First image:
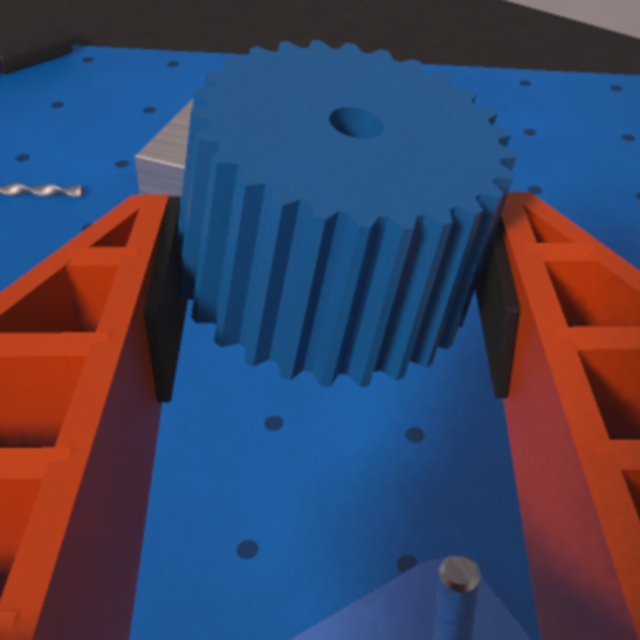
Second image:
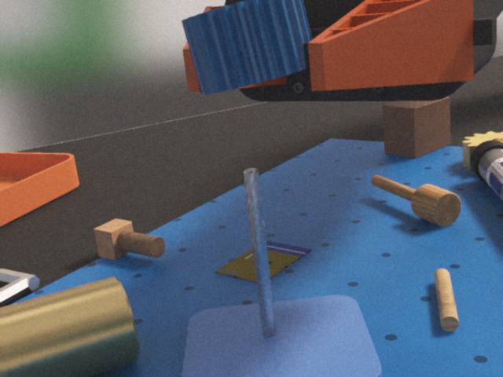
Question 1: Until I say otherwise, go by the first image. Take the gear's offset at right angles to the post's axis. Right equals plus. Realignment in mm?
19.3 mm

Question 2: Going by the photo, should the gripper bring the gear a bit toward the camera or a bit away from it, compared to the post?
A bit toward the camera, 16.4 mm.

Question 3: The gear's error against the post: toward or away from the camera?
Away

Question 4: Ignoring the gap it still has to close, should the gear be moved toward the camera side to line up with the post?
Yes

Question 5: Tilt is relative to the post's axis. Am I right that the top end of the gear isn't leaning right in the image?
No
